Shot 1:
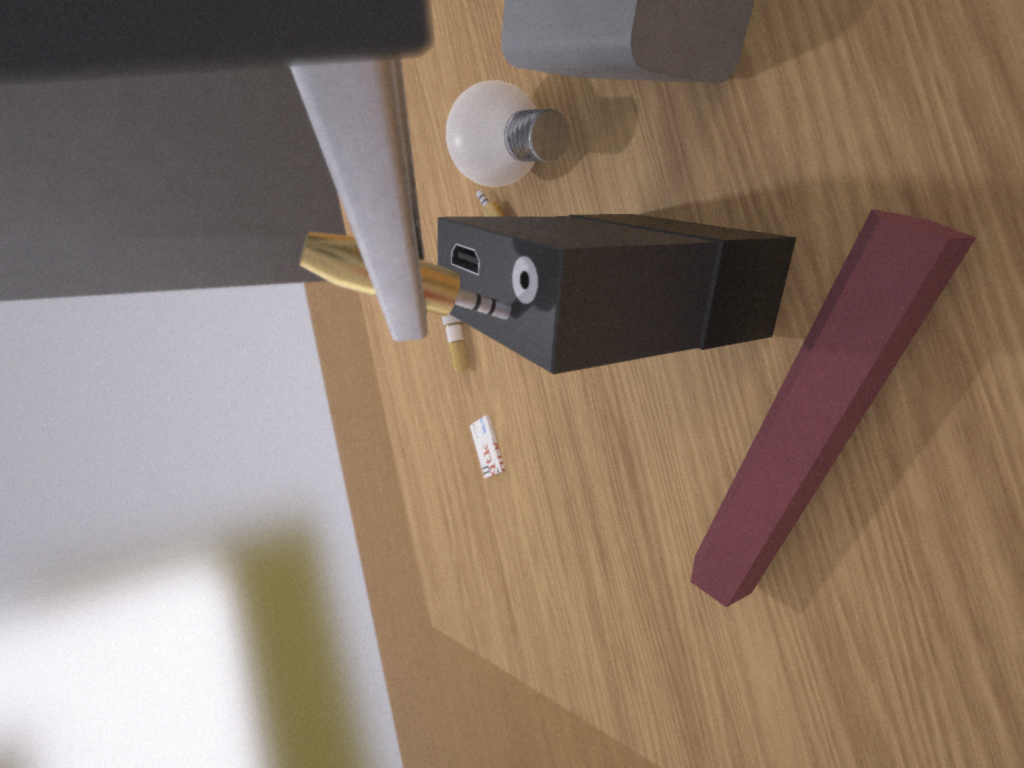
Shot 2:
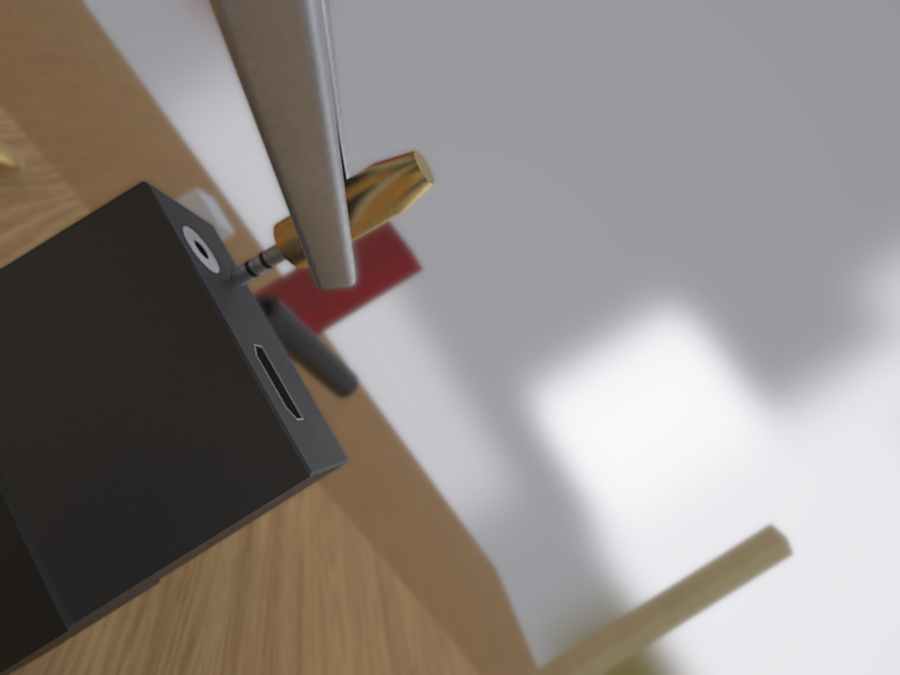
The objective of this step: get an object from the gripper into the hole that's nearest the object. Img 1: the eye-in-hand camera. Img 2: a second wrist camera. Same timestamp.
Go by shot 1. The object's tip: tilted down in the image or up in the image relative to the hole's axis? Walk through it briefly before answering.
Tip at (509,312)
30 mm back along its center line: (373,270)
If it were straight, that would be at (373,327)
The difference has a component of 57.1 px up in the image
At about 5.35 px/mm, that's 57.1 / 5.35 = 10.7 mm
Its back end leans asin(10.7 / 30) = 21° that way, so its tip points down in the image
=> down
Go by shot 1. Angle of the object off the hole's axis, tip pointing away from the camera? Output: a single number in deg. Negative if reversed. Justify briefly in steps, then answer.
If it were straight, the object would be seen about 60° from end-on
It's seen about 65° from end-on
Its back end leans 65 - 60 = 5° away from the camera, so its tip points toward the camera
=> -5
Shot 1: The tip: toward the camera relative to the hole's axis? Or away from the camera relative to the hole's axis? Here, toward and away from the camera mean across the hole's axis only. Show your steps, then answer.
Shot 1: tip at (509,312), hole at (524,280)
Shot 2: tip at (235,278), hole at (201,249)
Let g be the gap along the axis, d the offset away from shot 1's camera, and s the offset downward in shot 1
s ≈ 6.4 mm
In shot 1 it looks 3.8 mm out along the axis: 0.85 g + 0.53 d - 0.02 s = 3.8
In shot 2 it looks 7.6 mm across the axis (down is positive): 0.98 d + 0.2 s = 7.6
Solving: g = 0.6 mm, d = 6.4 mm
=> away
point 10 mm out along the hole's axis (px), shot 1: (481,283)
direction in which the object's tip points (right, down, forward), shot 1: [0.86, 0.21, 0.46]
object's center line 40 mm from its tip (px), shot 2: (410,175)
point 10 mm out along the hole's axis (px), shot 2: (249,220)
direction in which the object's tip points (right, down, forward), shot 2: [-0.85, 0.40, 0.34]
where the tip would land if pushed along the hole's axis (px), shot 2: (232,280)
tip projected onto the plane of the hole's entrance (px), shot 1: (511,312)
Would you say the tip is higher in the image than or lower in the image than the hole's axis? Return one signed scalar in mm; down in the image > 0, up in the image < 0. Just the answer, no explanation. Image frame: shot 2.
+7.4
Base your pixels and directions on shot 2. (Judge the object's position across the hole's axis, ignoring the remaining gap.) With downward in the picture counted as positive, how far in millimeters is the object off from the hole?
+7.4 mm
